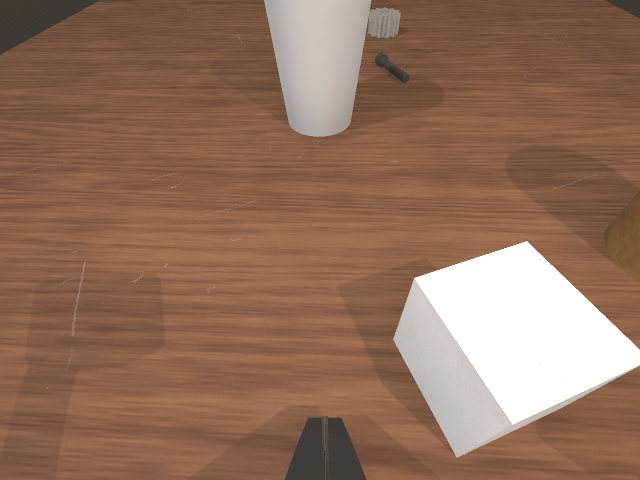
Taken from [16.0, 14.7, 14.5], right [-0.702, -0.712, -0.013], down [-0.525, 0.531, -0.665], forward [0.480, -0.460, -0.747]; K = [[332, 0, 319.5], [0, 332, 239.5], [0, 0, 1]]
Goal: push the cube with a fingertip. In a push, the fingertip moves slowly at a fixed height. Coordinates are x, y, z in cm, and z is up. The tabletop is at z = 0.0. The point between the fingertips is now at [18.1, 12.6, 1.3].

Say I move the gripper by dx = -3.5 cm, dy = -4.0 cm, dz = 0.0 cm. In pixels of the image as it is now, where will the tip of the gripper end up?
[471, 415]

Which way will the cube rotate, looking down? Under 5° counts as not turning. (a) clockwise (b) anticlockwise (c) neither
b

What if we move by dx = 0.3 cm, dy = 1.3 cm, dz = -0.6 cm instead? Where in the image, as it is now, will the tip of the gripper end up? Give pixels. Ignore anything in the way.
[291, 450]

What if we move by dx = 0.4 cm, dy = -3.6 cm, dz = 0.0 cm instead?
[379, 348]
